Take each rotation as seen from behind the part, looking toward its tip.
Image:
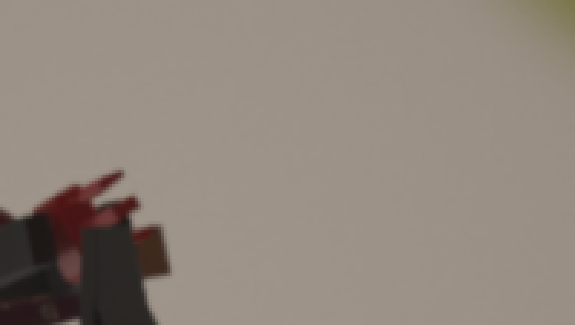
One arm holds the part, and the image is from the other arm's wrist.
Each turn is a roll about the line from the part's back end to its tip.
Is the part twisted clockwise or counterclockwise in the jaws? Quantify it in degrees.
19.0 degrees clockwise
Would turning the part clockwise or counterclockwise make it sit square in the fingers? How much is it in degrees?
19.0 degrees counterclockwise
